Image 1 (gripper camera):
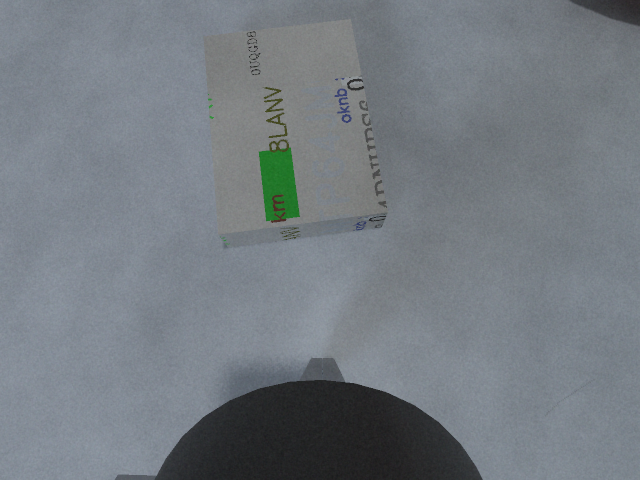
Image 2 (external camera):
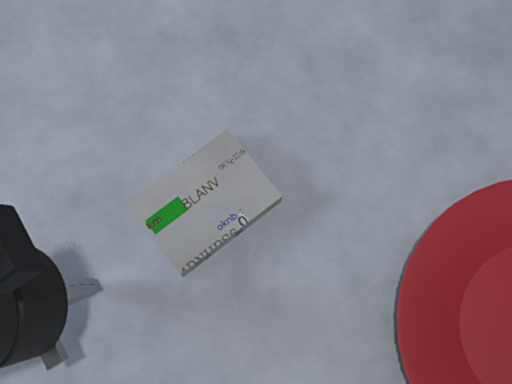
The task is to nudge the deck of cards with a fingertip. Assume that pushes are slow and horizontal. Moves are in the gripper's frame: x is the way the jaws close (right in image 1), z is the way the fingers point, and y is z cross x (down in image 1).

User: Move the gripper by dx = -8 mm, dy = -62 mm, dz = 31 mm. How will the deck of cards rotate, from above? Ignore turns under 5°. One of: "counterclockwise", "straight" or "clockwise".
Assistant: straight

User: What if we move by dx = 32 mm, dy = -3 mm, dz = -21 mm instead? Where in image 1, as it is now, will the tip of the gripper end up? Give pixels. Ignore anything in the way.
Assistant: (423, 390)

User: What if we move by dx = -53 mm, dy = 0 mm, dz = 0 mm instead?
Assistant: (176, 363)
